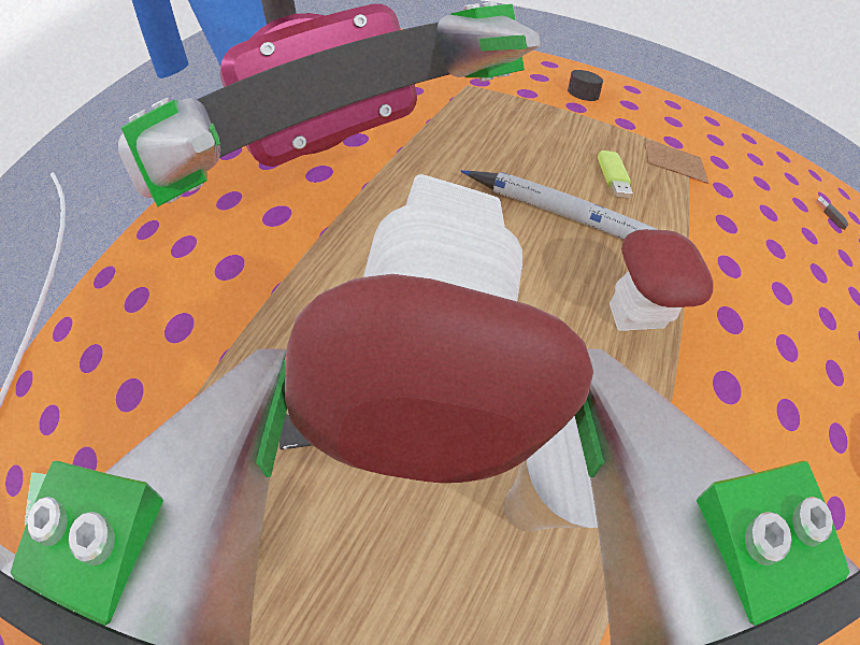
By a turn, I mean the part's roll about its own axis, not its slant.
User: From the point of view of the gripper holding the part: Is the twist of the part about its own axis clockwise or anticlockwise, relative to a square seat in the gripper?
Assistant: Clockwise

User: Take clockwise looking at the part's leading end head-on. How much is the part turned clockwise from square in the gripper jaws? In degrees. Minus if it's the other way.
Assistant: -17

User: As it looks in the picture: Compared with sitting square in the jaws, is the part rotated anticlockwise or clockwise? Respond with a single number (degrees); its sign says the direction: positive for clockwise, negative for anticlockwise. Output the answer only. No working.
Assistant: 17

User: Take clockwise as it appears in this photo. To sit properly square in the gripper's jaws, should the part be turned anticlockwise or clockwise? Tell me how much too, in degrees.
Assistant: Anticlockwise, 17°
